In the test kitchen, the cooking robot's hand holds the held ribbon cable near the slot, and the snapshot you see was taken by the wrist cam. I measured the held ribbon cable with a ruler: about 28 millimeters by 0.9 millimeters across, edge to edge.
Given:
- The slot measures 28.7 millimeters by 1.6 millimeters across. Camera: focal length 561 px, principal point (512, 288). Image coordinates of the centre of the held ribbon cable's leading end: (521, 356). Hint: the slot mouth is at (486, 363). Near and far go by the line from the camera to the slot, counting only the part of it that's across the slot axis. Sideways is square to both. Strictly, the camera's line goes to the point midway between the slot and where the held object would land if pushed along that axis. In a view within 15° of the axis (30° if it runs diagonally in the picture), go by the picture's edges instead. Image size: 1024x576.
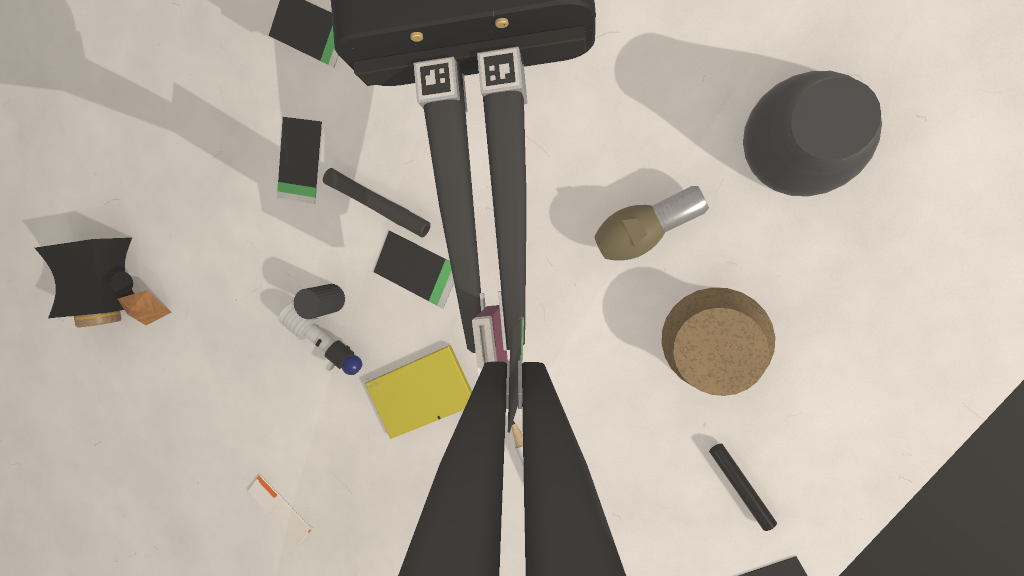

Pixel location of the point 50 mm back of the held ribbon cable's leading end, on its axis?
(510, 380)
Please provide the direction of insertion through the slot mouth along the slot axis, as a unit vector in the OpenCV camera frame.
[0.12, -0.12, 0.99]
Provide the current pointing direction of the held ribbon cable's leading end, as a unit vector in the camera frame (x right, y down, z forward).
[0.08, -0.01, 1.00]
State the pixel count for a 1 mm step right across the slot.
2.7
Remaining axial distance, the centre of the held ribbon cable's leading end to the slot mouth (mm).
3.0 mm
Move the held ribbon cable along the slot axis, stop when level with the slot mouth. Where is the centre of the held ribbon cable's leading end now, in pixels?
(522, 354)
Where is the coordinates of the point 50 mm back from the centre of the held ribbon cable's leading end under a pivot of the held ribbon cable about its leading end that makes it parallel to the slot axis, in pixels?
(502, 401)
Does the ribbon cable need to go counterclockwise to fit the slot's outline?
Yes
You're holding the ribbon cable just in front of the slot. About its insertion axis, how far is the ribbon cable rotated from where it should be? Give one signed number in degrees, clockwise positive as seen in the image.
+7°
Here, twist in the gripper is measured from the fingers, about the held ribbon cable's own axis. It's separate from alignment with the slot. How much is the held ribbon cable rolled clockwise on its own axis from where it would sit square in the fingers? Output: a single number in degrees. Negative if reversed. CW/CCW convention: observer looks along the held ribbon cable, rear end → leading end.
1
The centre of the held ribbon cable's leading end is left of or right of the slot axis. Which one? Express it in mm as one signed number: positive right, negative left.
10.1
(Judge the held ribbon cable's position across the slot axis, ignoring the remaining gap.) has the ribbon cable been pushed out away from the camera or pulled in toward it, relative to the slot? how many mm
pulled in toward the camera, 9.8 mm
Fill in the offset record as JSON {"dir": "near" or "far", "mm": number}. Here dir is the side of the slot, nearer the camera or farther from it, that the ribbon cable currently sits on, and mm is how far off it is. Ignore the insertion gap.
{"dir": "near", "mm": 9.8}
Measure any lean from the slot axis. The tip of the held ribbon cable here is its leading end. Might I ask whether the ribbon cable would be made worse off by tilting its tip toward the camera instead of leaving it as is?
No
